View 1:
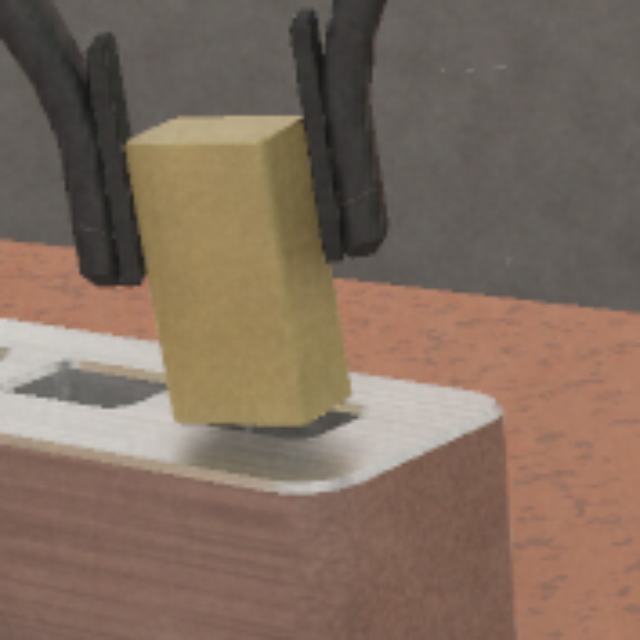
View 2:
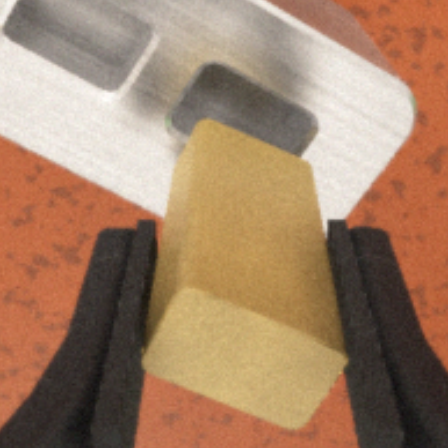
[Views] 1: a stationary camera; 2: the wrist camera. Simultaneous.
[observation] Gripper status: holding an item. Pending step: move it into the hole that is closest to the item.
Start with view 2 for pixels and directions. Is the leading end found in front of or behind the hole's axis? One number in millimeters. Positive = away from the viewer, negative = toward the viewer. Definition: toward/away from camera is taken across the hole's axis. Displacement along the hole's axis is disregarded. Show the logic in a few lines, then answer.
View 2: leading end at (242, 170), hole at (242, 125)
View 1: leading end at (263, 408), hole at (272, 412)
Let g be the gap along the axis, d the offset away from view 2's camera, and s the offset to the right in view 2
s ≈ -1.3 mm
In view 2 it looks 6.9 mm out along the axis: 0.49 g + 0.87 d + 0.01 s = 6.9
In view 1 it looks 0.6 mm out along the axis: 0.96 g - 0.29 d + 0.01 s = 0.6
Solving: g = 2.6 mm, d = 6.5 mm
Answer: 6.5

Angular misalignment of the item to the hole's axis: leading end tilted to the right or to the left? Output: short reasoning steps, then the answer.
Leading end at (242, 170)
30 mm back along its center line: (242, 322)
If it were straight, that would be at (266, 320)
The difference has a component of 24.3 px to the left
At about 8.88 px/mm, that's 24.3 / 8.88 = 2.7 mm
Its tail end leans asin(2.7 / 30) = 5° that way, so its leading end points to the right
Answer: Right

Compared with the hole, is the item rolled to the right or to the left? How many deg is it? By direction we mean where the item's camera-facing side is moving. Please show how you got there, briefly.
Across its leading end, its midline runs from (184, 145) to (298, 194)
Matched to the hole, that would run from (188, 139) to (294, 201)
So it's rolled about 8° to the left
Answer: Left, 8°

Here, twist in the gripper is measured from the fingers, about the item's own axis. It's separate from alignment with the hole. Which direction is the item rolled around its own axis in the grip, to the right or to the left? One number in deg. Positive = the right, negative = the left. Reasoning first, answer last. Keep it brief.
Across its leading end, its midline runs from (184, 145) to (298, 194)
Square in the fingers, that would run from (179, 170) to (305, 170)
So it's rolled about 26° to the right
Answer: 26

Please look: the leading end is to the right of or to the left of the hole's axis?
Left
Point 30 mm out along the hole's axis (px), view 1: (255, 177)
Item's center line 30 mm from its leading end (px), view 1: (222, 172)
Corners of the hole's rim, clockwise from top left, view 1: (174, 416), (242, 388), (371, 408), (304, 438)
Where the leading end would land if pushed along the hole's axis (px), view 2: (240, 161)
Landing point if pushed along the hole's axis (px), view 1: (264, 429)

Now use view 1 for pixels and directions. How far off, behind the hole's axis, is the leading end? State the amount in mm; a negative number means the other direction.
-6.5

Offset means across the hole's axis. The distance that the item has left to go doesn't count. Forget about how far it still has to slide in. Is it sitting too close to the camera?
Yes
